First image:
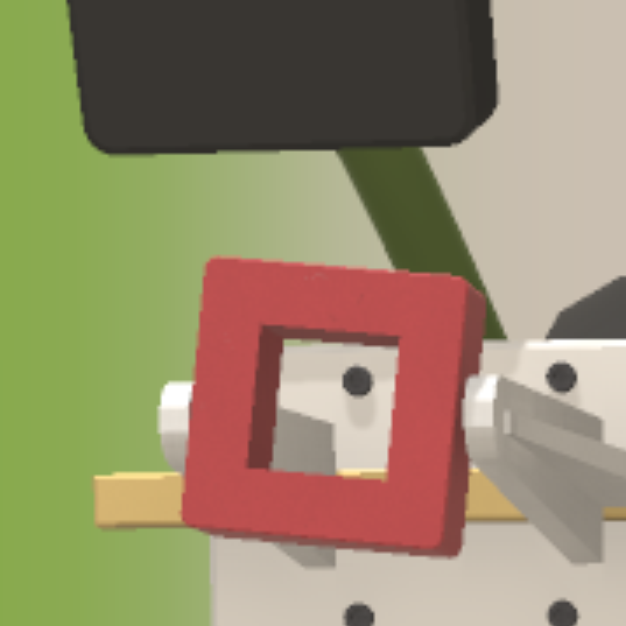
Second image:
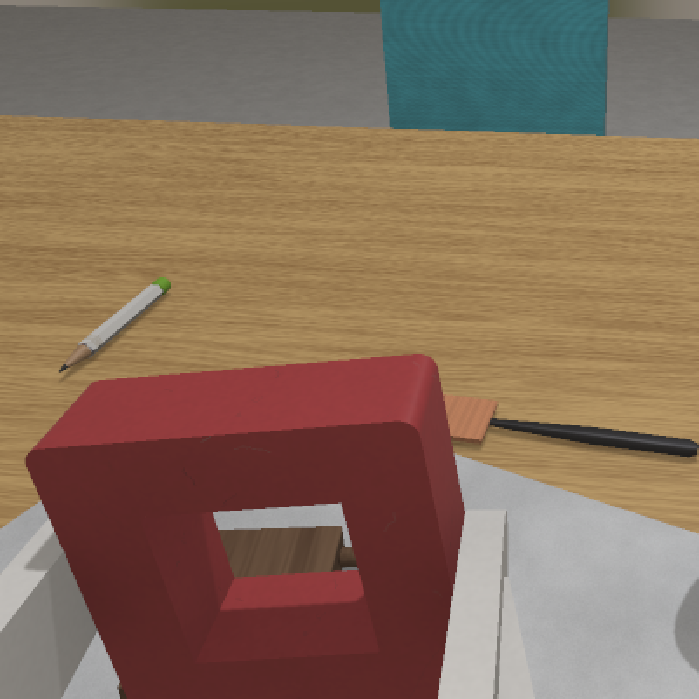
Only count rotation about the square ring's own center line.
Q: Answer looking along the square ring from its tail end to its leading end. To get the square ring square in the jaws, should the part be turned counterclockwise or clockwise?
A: Clockwise
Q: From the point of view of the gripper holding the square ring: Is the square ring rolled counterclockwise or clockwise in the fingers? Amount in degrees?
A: 6 deg counterclockwise
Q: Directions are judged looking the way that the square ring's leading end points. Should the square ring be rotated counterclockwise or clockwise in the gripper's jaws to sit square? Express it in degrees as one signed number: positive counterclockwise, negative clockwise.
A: -6
